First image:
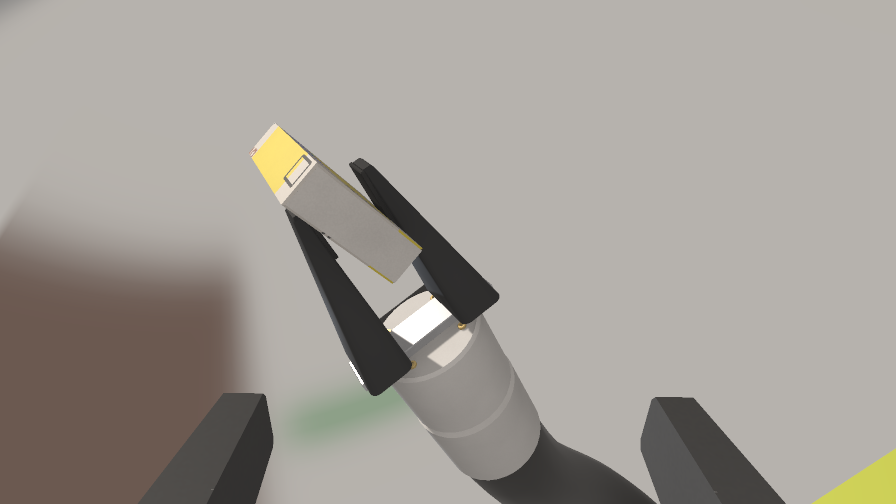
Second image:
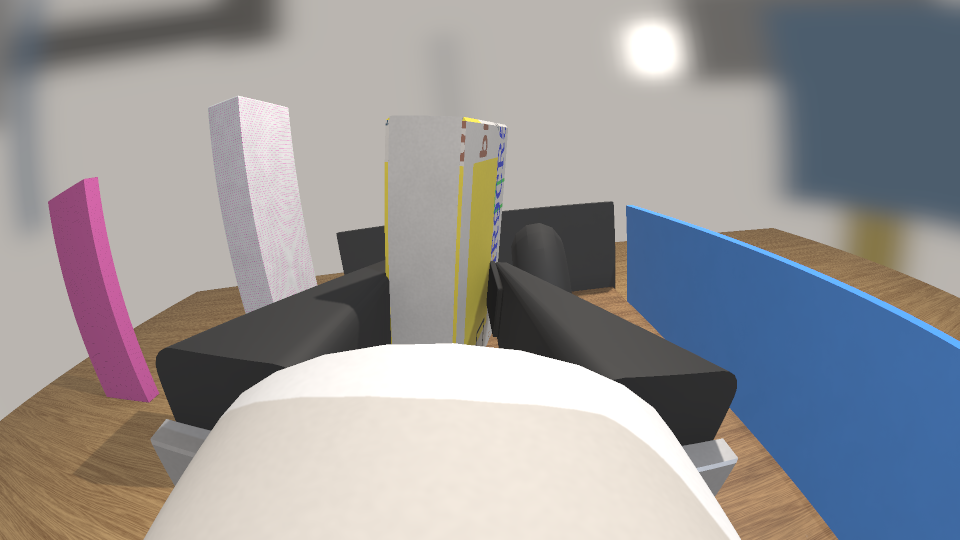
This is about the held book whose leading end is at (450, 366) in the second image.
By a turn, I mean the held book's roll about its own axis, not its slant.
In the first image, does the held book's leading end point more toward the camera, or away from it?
Toward
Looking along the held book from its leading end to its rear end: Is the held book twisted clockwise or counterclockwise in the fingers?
Counterclockwise
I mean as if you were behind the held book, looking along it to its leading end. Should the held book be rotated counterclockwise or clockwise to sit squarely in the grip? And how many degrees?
16.8° counterclockwise
